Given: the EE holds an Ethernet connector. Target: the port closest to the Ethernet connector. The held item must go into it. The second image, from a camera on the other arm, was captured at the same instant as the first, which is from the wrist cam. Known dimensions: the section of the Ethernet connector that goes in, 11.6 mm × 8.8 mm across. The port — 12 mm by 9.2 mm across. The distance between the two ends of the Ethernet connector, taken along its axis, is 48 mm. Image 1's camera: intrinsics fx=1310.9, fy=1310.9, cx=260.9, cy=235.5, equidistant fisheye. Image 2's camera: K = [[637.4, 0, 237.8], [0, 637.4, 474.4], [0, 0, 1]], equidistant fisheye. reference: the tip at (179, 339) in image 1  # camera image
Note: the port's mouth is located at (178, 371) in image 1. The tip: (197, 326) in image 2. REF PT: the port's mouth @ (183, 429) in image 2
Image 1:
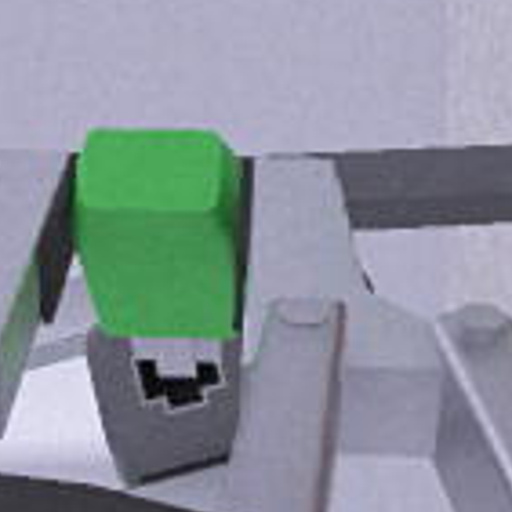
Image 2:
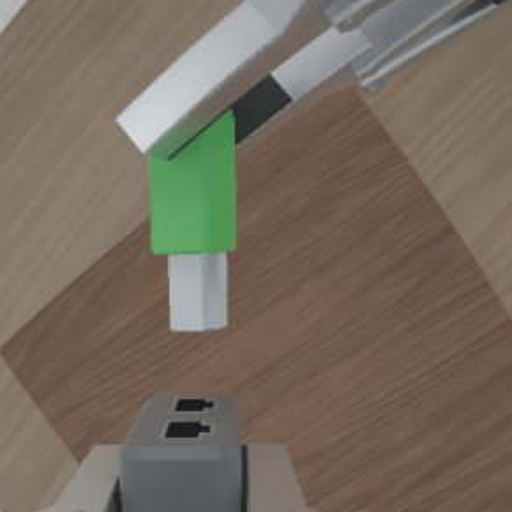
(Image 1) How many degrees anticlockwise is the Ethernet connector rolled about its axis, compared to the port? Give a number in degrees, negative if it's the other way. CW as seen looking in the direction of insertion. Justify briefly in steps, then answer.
Across its tip, its midline runs from (137, 337) to (221, 340)
Matched to the port, that would run from (138, 349) to (220, 329)
So it's rolled about 17° clockwise
So: -17
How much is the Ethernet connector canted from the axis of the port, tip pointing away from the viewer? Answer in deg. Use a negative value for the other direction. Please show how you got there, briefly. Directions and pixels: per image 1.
Tip at (179, 339)
30 mm back along its center line: (163, 244)
If it were straight, that would be at (168, 245)
The difference has a component of 1.9 px away from the viewer
At about 7.73 px/mm, that's 1.9 / 7.73 = 0.2 mm
Its rear end leans asin(0.2 / 30) = 0° that way
So: 0
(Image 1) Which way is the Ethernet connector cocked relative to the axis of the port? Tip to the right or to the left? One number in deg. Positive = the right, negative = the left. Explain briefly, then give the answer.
Tip at (179, 339)
30 mm back along its center line: (163, 244)
If it were straight, that would be at (168, 245)
The difference has a component of 4.8 px to the left
At about 8.56 px/mm, that's 4.8 / 8.56 = 0.6 mm
Its rear end leans asin(0.6 / 30) = 1° that way, so its tip points to the right
So: +1
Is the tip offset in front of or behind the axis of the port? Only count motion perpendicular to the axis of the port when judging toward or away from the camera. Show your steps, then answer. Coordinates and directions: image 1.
Image 1: tip at (179, 339), port at (178, 371)
Image 2: tip at (197, 326), port at (183, 429)
Let g be the gap along the axis, d the offset away from image 1's camera, and s the offset to the right in image 1
s ≈ 0.8 mm
In image 1 it looks 4.4 mm out along the axis: 0.34 g + 0.94 d - 0.01 s = 4.4
In image 2 it looks 20.5 mm out along the axis: 0.96 g + 0.06 d + 0.28 s = 20.5
Solving: g = 21.3 mm, d = -3.0 mm
So: In front
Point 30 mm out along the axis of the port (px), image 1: (167, 294)
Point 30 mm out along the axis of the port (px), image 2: (180, 284)
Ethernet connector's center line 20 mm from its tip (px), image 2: (195, 227)
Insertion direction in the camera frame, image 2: [0.00, 0.94, 0.35]
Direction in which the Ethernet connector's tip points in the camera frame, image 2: [0.01, 0.93, 0.37]
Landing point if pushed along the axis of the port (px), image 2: (198, 428)
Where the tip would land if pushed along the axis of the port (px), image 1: (185, 390)
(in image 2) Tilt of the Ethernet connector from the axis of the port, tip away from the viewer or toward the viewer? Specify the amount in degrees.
Away, 1°
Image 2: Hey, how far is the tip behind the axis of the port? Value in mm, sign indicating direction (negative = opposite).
+0.2
